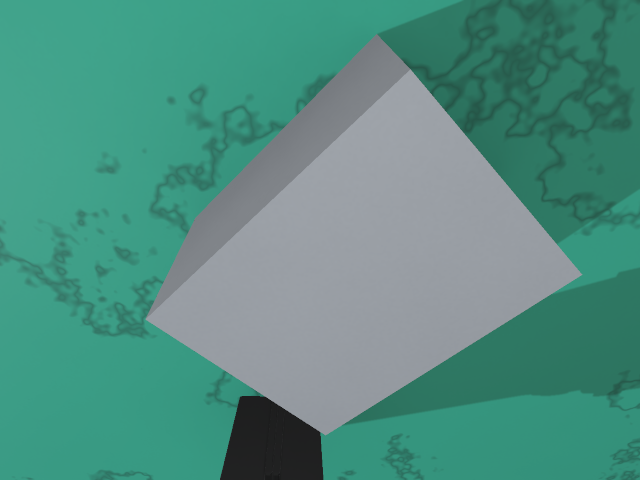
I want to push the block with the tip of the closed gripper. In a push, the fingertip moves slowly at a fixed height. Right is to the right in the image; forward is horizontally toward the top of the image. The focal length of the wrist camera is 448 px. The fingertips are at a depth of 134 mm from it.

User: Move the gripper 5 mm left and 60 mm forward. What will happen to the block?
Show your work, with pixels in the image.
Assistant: The push goes from (280, 421) to (248, 253).
In the image, it goes mostly up.
The center of mass is at (350, 240). Projected to the push's height, it's at (346, 210).
The push's line passes left of the center of mass.
Pushing up, left of the center of mass, turns it clockwise.
Answer: It slides, and turns clockwise by about 15° (seen from above).

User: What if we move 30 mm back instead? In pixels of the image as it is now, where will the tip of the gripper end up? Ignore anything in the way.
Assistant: (284, 479)

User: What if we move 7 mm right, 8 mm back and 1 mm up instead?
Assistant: (303, 440)

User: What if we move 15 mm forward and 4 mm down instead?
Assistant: (278, 376)
